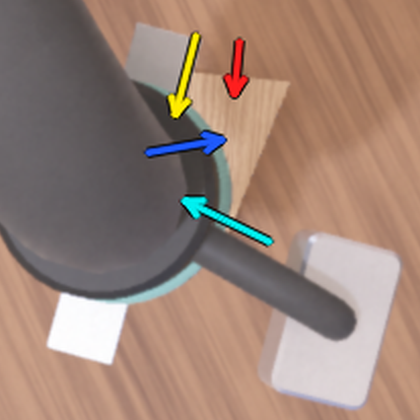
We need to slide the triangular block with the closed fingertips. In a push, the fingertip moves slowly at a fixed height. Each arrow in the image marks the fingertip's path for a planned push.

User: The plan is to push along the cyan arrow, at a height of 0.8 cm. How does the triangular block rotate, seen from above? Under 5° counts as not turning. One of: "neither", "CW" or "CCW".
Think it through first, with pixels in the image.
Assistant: The push goes from [269, 241] to [185, 200].
In the image, it goes mostly left.
The center of mass is at [229, 138].
The push's line passes below the center of mass.
Pushing left, below the center of mass, turns it clockwise.
Answer: CW
